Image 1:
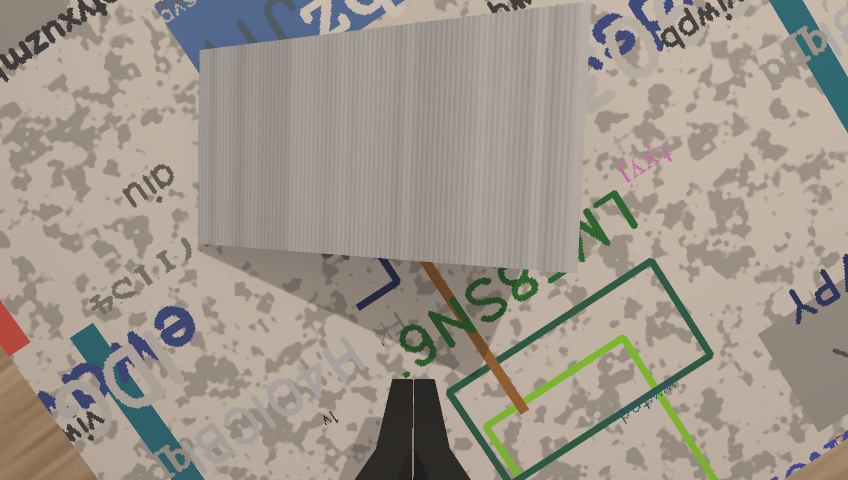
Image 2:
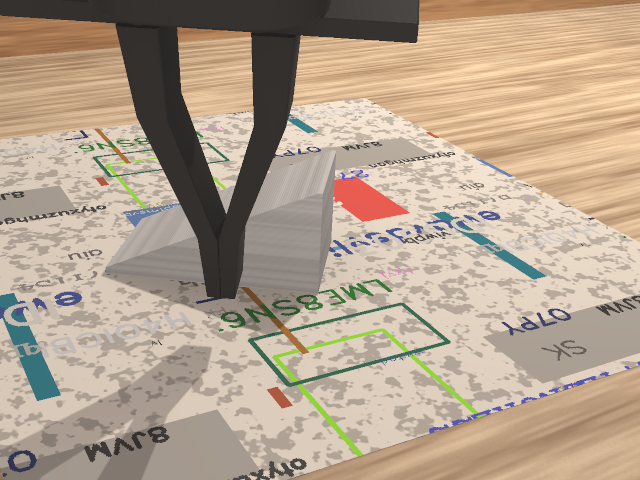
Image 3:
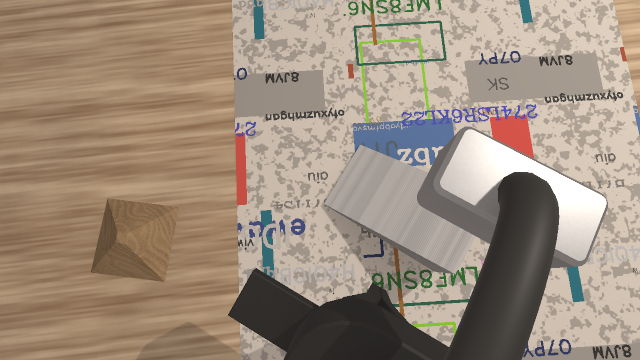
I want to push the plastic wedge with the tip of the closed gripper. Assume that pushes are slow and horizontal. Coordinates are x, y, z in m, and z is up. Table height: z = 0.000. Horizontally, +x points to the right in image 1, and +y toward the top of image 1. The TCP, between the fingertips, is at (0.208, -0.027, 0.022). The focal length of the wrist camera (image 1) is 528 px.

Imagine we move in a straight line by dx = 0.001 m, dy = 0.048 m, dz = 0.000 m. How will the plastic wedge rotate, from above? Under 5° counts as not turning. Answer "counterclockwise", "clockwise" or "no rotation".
no rotation

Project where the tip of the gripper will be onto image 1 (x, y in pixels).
(416, 215)

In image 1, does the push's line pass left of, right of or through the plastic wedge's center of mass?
Through it

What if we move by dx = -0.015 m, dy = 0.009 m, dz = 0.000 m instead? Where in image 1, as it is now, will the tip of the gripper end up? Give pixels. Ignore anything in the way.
(350, 375)

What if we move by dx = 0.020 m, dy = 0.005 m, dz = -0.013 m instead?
(486, 371)
